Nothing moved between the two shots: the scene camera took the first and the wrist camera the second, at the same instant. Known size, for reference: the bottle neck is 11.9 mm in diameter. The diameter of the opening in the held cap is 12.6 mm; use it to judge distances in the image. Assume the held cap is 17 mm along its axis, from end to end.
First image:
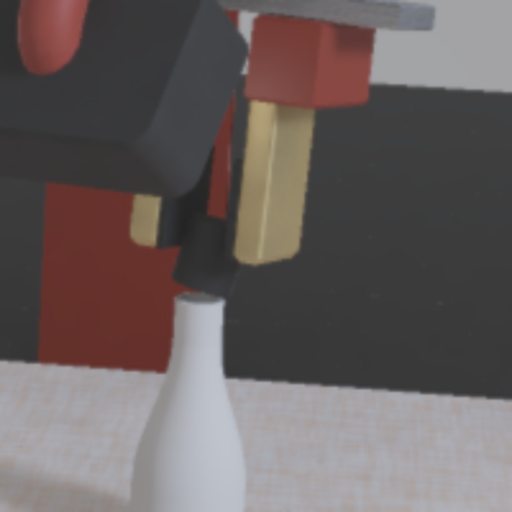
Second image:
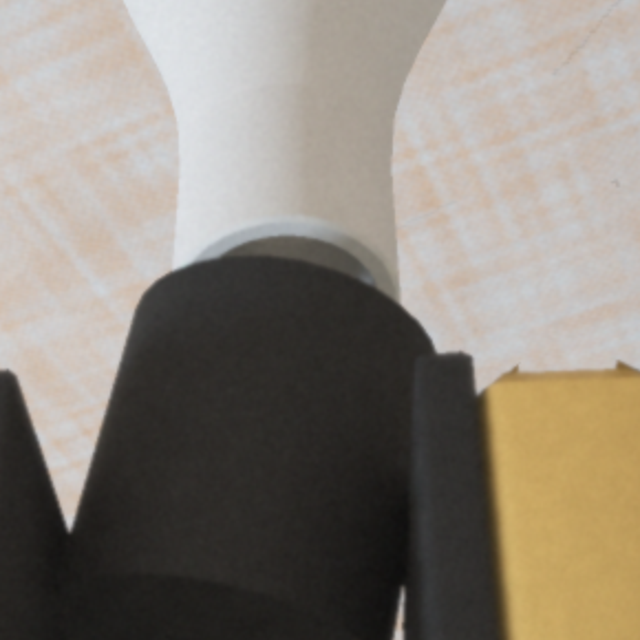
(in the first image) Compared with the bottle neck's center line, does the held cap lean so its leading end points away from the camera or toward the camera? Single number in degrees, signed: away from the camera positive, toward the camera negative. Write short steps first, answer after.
If it were straight, the held cap would be seen about 76° from end-on
It's seen about 80° from end-on
Its tail end leans 80 - 76 = 4° away from the camera, so its leading end points toward the camera
=> -4
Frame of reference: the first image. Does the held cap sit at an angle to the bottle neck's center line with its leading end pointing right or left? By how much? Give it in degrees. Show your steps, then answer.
Leading end at [200, 286]
10 mm back along its center line: [213, 248]
If it were straight, that would be at [203, 247]
The difference has a component of 10.1 px right
At about 4.06 px/mm, that's 10.1 / 4.06 = 2.5 mm
Its tail end leans asin(2.5 / 10) = 14° that way, so its leading end points left
=> left, 14°
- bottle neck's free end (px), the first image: [199, 298]
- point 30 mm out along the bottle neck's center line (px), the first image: [207, 180]
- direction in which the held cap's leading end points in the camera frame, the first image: [-0.30, 0.93, 0.21]
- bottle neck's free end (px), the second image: [285, 307]
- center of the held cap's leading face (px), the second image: [284, 349]
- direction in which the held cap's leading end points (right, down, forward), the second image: [0.23, -0.87, 0.44]
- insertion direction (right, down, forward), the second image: [0.05, -0.79, 0.61]
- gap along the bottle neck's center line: 3.0 mm
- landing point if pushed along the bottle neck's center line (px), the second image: [284, 307]
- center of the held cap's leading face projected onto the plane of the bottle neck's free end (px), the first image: [199, 298]
